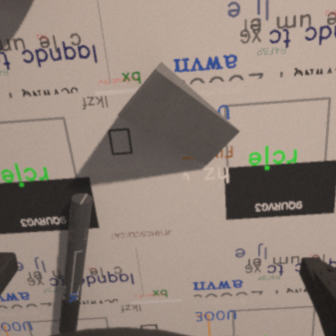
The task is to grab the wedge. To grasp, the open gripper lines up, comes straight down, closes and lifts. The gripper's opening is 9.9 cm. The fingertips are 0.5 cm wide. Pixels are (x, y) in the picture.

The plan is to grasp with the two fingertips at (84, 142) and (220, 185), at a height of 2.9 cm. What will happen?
The fingers miss it, and close on air.
